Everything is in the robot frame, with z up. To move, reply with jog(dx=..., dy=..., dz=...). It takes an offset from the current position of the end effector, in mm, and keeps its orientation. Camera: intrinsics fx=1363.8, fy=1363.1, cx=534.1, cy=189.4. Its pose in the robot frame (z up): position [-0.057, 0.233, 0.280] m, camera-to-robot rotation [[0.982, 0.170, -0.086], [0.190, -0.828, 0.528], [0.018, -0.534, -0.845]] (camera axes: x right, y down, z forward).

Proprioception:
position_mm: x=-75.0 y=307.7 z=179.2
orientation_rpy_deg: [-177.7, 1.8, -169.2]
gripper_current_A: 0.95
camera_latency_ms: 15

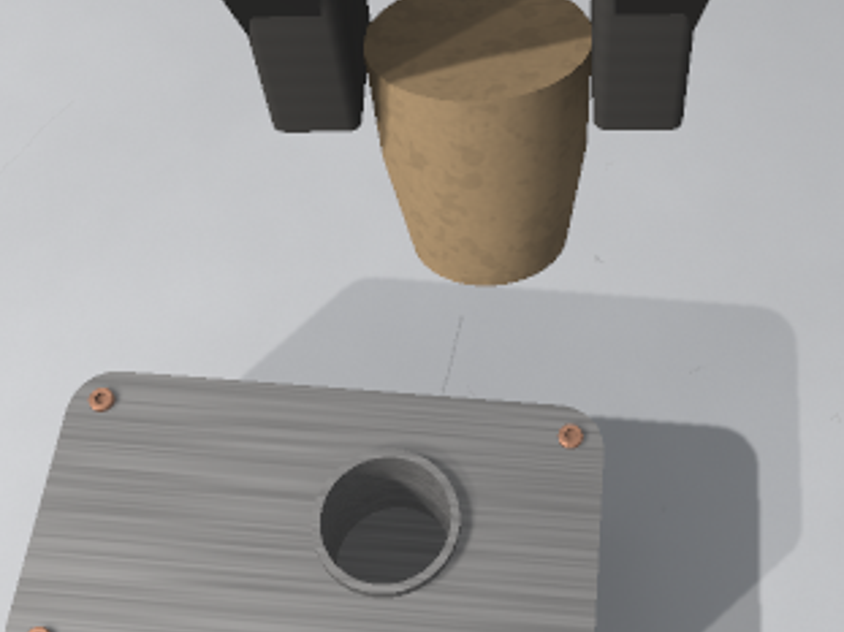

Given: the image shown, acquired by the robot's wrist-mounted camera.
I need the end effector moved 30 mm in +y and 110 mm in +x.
jog(dx=110.0, dy=30.0, dz=0.0)
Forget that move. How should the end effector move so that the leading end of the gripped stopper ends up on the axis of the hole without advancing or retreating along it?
jog(dx=-16.4, dy=-4.2, dz=0.0)
